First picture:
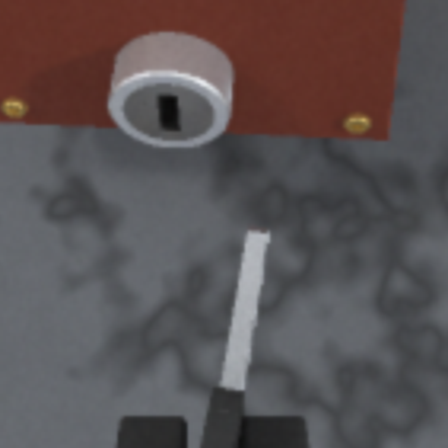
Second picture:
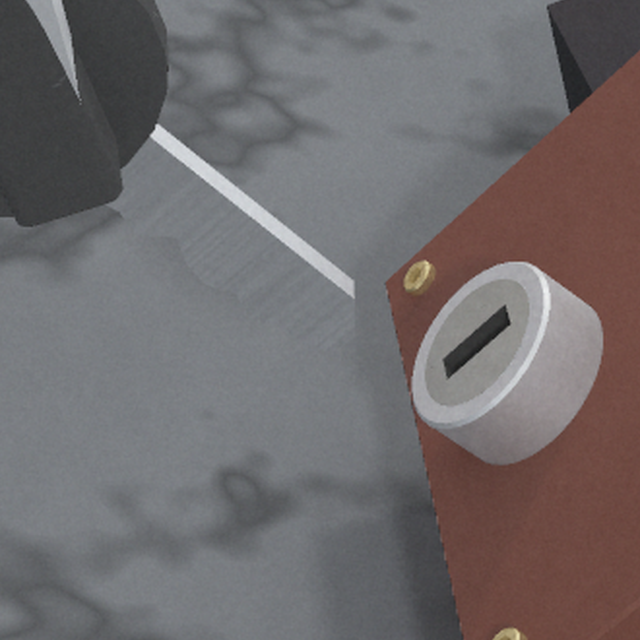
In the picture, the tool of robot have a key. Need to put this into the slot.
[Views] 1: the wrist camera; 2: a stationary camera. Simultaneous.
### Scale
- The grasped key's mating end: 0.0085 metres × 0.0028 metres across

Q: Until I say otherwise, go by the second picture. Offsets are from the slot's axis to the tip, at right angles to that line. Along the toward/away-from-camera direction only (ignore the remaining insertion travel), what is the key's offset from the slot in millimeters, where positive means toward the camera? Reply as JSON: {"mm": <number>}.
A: {"mm": 14}
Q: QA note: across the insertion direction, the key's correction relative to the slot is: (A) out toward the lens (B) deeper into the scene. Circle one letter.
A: B
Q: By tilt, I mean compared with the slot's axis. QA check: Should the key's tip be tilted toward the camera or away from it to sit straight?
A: The tip should be tilted 3° away from the camera.
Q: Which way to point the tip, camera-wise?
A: Away from the camera.
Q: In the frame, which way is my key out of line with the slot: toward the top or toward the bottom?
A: bottom
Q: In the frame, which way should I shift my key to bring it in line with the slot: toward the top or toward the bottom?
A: top
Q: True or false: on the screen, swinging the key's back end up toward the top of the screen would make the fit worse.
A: True
